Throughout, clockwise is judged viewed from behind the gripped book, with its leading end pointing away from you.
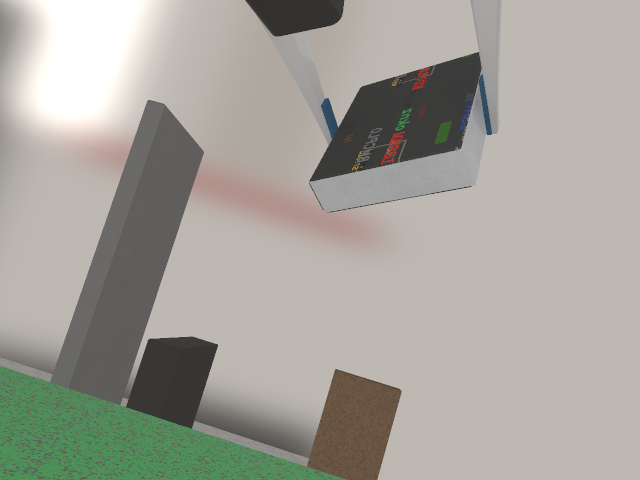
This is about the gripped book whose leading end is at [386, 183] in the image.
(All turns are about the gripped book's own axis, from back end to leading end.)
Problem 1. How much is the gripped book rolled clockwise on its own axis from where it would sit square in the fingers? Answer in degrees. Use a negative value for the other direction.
7

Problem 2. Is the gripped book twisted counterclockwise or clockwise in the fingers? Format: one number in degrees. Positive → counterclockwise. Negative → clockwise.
-7
